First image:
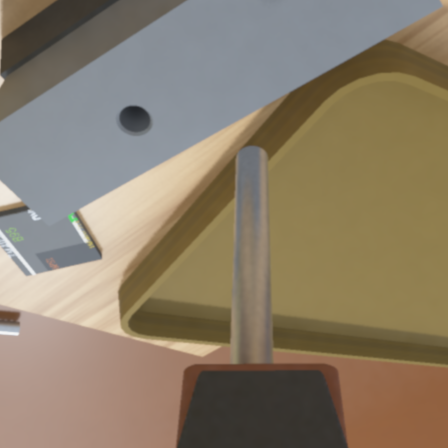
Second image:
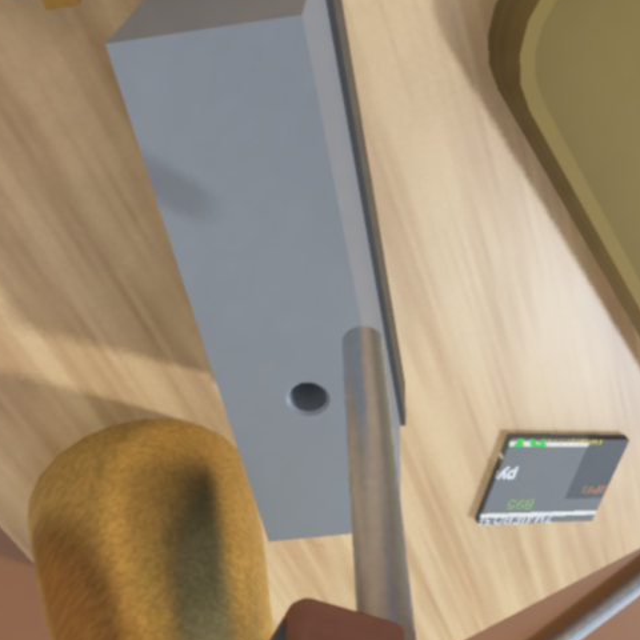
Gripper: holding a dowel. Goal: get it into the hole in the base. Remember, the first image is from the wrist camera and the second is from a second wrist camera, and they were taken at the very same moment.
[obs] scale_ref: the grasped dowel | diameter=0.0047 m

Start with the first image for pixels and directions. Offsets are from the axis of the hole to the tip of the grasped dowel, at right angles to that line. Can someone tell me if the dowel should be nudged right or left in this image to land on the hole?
It should be nudged left.

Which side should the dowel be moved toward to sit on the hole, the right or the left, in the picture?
left

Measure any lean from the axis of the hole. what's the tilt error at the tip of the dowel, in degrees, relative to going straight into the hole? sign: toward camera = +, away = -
+5.0°

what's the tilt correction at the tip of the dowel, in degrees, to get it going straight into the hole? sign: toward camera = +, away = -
-5.0°

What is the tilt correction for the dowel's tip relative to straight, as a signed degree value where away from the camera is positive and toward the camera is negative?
+5.0°
